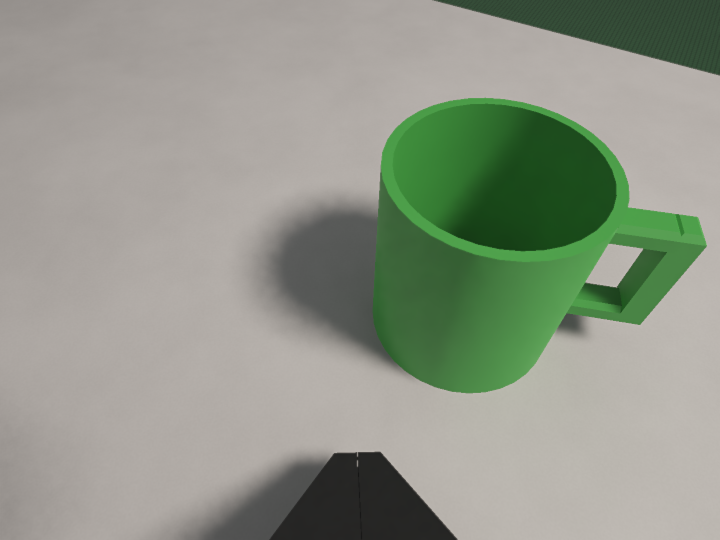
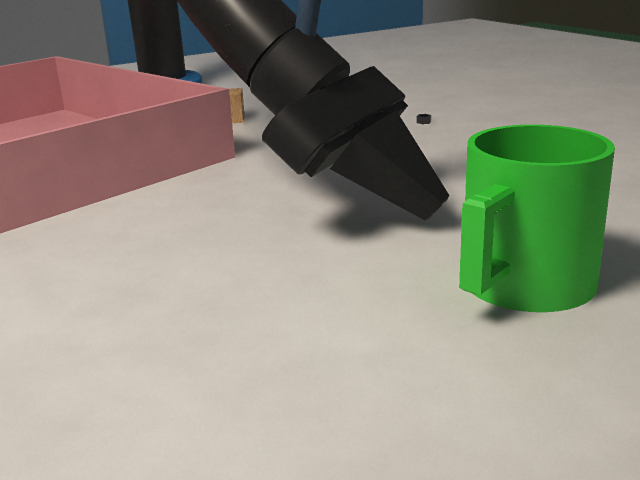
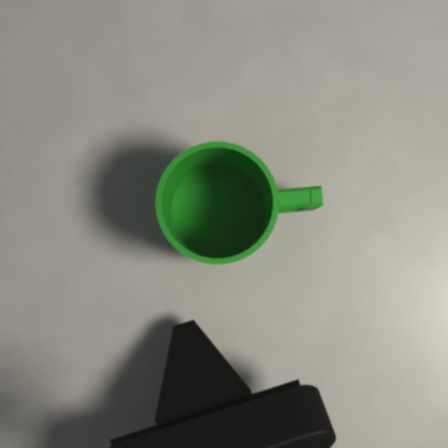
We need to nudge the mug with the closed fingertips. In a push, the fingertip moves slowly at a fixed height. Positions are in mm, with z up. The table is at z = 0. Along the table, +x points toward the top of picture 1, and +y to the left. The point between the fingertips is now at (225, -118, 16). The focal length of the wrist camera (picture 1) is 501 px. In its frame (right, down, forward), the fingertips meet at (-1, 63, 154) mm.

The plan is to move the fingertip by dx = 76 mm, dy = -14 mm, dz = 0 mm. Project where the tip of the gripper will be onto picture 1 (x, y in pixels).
(392, 279)

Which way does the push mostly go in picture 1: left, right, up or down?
up

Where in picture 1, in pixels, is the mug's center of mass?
(490, 265)

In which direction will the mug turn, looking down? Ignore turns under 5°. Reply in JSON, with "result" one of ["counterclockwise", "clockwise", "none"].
{"result": "clockwise"}
